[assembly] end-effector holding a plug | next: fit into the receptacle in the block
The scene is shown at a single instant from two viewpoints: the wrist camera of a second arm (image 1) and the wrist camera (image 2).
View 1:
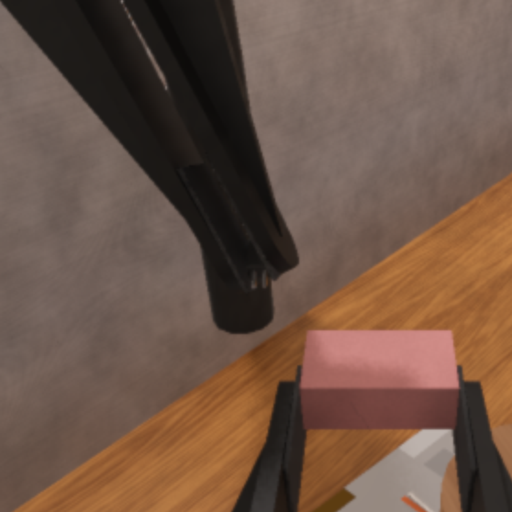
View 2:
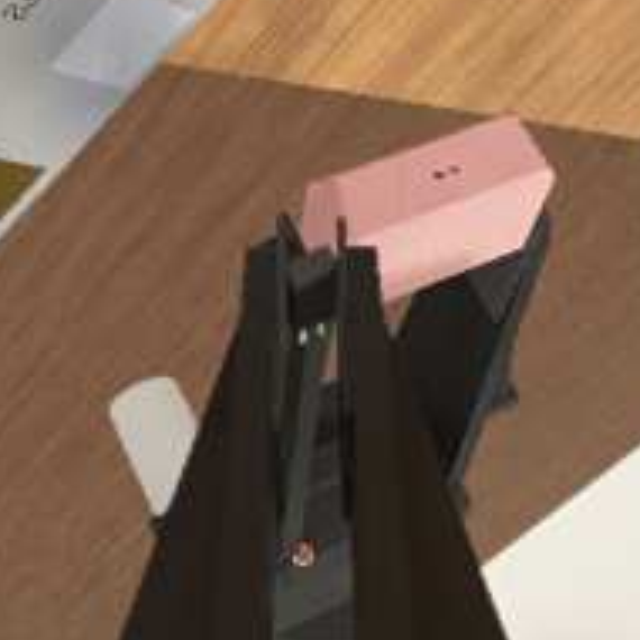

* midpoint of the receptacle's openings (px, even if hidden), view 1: [387, 348]
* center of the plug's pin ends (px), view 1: [258, 286]
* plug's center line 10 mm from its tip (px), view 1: [260, 264]
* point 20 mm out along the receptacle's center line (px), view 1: [386, 303]
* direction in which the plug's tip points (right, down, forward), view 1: [0.10, 0.65, -0.76]
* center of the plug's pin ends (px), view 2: [311, 335]
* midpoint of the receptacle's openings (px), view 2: [446, 171]
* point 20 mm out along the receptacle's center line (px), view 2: [472, 89]
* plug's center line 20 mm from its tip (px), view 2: [311, 267]
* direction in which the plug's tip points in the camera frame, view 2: [0.00, 0.48, 0.88]
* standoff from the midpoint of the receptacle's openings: 1.8 mm
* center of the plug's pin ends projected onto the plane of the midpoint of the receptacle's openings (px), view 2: [310, 341]
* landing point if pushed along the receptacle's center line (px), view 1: [257, 290]
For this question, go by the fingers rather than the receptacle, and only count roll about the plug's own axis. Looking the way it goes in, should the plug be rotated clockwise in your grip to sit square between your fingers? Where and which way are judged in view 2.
Yes
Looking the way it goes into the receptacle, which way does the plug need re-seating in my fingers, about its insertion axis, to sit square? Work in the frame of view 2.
Clockwise
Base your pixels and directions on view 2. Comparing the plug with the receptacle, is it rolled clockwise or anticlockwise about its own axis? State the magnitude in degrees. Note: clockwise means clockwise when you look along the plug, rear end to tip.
Hard to tell from this view: probably between 7° clockwise and 27° anticlockwise. A closer look or another angle would help.
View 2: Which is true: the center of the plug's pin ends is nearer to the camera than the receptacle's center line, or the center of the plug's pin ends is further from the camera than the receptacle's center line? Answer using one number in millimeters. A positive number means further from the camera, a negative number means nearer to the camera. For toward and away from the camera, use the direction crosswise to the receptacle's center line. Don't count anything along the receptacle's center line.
-32.6
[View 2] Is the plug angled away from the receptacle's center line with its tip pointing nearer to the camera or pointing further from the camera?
further
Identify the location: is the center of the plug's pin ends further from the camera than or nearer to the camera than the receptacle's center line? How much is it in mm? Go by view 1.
nearer, 12.6 mm
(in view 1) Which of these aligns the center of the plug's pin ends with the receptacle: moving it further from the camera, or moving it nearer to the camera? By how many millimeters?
further, 12.6 mm
